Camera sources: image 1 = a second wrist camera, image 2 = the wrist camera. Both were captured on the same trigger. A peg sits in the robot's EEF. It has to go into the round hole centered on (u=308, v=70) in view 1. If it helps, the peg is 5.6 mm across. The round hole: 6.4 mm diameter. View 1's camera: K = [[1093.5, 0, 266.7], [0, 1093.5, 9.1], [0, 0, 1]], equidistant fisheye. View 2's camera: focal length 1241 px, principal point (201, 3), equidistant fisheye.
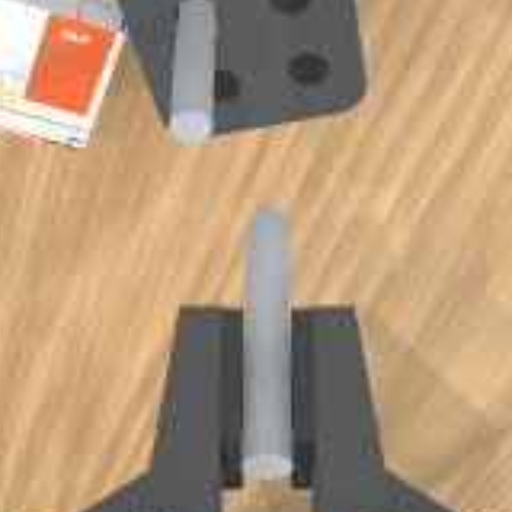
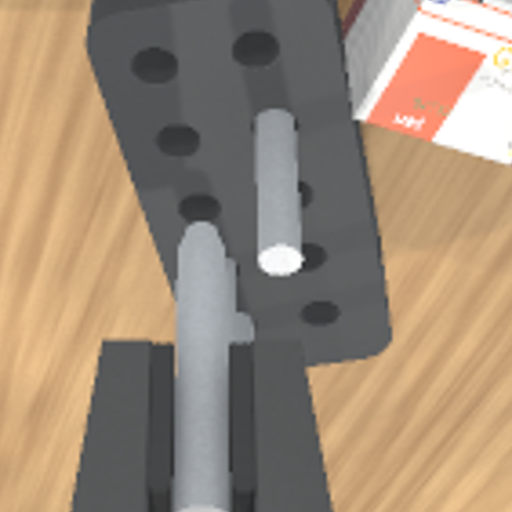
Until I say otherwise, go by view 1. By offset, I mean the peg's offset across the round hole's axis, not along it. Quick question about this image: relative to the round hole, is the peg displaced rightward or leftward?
It's displaced leftward.

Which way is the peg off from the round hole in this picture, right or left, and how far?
Left, 7 mm
